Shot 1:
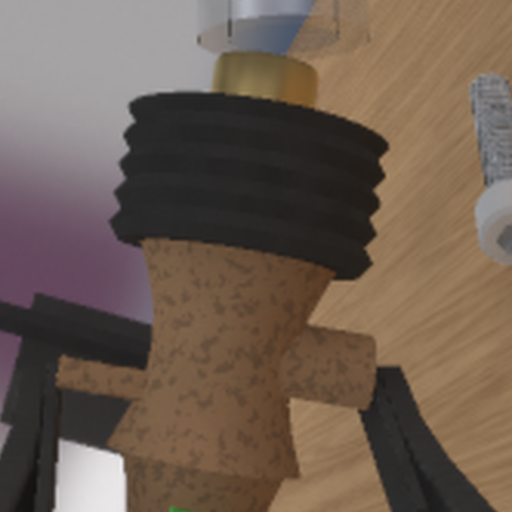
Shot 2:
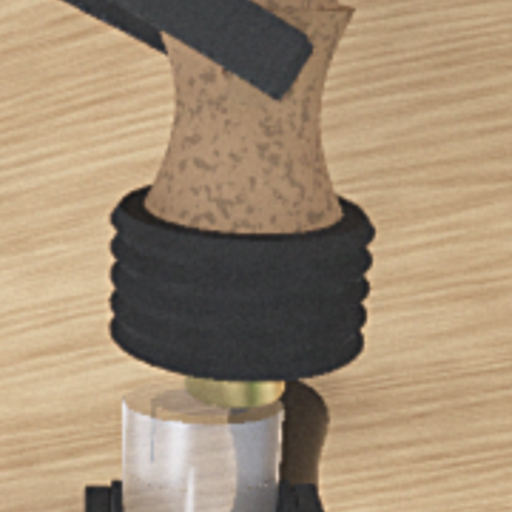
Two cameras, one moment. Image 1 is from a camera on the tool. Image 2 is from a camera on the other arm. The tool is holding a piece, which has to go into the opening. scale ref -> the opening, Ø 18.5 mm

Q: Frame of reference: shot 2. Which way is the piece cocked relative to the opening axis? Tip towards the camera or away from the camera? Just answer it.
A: away
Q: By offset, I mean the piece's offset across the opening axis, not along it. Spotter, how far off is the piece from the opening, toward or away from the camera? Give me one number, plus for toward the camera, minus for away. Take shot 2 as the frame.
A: +1.9 mm
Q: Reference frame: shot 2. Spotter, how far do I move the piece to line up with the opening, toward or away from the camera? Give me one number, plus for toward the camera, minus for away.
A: -1.9 mm
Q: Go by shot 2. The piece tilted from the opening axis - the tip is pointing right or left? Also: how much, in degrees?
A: left, 1°
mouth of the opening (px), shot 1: x=284, y=39
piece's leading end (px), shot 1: x=267, y=66
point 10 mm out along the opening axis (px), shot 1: x=286, y=97
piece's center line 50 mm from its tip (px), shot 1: x=222, y=355
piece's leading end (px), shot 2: x=233, y=387
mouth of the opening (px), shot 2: x=203, y=401
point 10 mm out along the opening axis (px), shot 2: x=205, y=347
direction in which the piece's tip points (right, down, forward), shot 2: [0.00, 0.88, 0.47]
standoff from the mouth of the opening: 3.4 mm
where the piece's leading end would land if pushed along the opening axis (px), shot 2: x=232, y=405
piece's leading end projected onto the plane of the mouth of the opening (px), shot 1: x=267, y=47
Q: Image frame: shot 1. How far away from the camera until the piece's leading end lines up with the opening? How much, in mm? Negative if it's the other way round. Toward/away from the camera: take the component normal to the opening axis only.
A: -4.9
